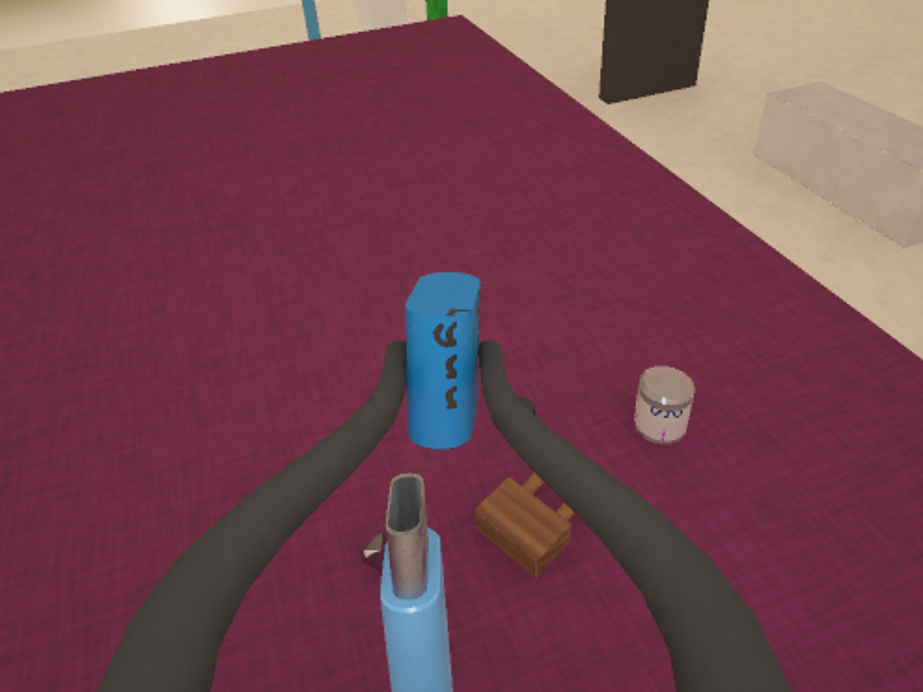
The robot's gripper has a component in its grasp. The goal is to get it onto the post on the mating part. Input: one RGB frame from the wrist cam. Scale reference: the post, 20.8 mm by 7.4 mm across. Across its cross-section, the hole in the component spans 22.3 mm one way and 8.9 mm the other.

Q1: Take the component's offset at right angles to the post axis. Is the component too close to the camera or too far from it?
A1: Too far
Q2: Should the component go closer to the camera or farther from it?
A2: Closer
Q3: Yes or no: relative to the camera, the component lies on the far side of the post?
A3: Yes
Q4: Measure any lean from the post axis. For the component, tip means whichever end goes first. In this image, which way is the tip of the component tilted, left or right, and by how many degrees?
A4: Left, 4 degrees
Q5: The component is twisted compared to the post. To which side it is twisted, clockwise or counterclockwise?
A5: Clockwise
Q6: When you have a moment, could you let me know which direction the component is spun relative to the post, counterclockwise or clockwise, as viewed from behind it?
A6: Clockwise
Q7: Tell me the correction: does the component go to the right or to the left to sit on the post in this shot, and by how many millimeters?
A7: To the left, 10.0 millimeters
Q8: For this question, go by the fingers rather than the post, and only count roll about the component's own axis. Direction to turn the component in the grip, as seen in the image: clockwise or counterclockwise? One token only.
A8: counterclockwise
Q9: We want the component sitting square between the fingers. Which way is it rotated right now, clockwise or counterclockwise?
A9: Right now it's rotated clockwise, by 8°.
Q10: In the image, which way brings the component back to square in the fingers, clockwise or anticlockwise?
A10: anticlockwise
